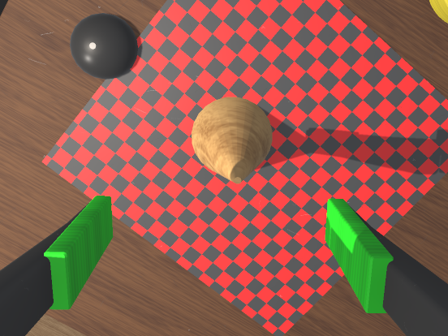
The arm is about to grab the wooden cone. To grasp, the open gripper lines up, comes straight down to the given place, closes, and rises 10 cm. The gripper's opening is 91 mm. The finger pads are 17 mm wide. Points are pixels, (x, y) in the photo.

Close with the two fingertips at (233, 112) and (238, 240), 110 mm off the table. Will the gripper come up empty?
No
